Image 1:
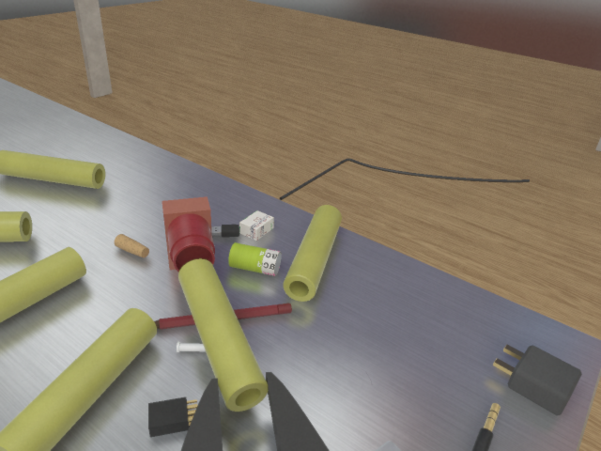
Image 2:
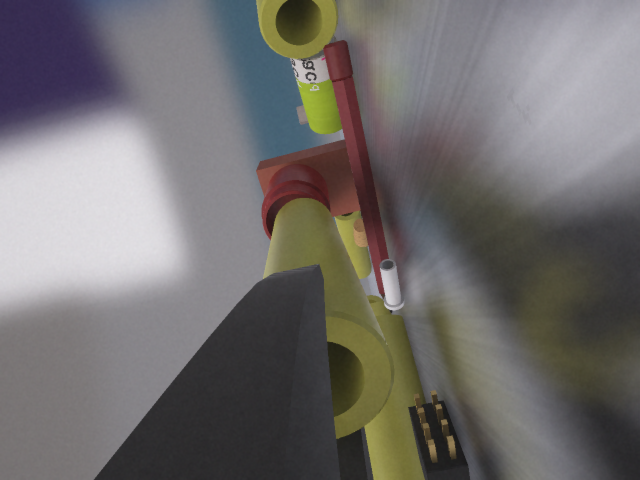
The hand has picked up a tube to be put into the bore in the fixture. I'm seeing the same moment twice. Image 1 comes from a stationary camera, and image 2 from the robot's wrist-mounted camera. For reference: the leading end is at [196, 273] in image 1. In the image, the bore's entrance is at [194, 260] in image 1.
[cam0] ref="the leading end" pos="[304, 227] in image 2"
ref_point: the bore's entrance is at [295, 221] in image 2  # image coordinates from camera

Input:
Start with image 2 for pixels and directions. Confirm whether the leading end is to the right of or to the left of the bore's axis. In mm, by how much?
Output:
5.1 mm right
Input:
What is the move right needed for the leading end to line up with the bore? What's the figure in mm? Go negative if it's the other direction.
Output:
-5.1
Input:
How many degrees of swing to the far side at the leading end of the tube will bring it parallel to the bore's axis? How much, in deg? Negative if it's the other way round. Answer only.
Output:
-9.7
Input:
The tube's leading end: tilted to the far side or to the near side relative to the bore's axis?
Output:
Far side
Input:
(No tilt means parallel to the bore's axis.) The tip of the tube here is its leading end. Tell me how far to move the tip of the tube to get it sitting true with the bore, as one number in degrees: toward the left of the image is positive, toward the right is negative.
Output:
-1.5°
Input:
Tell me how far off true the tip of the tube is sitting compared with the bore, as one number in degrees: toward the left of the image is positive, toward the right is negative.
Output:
1.5°
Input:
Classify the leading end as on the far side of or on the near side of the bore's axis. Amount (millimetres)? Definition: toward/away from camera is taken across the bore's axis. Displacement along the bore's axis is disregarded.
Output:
1.8 mm to the near side
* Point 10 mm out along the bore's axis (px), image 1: [195, 267]
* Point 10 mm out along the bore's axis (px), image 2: [294, 228]
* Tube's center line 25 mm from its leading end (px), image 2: [305, 239]
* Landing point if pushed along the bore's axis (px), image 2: [304, 219]
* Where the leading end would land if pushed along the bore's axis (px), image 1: [194, 265]
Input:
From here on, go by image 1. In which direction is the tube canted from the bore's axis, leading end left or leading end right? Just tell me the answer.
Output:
Left
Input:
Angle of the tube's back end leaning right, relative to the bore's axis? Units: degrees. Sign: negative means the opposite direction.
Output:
8.2
